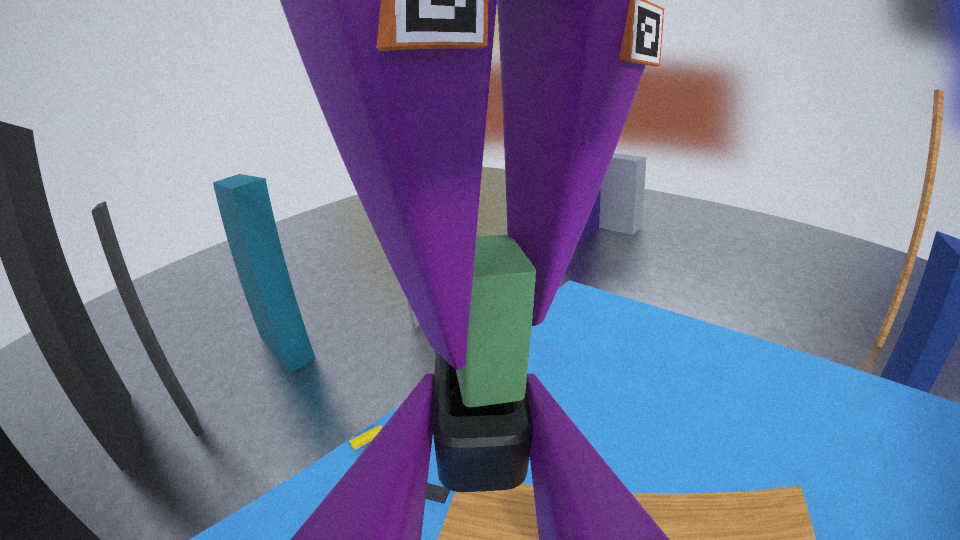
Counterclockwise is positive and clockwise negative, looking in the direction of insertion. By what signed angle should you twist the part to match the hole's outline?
-6.9°

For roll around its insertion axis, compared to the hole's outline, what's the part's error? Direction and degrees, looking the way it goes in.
Counterclockwise 6.9°

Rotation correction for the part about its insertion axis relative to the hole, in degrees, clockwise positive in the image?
+6.9

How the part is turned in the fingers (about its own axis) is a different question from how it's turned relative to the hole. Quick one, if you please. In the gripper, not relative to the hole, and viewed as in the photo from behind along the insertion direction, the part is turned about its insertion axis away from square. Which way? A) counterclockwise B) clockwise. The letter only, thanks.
B

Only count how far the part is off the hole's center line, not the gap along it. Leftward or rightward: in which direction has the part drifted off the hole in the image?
Rightward

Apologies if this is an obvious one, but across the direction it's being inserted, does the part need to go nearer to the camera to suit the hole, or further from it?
nearer

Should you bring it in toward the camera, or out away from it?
In toward the camera
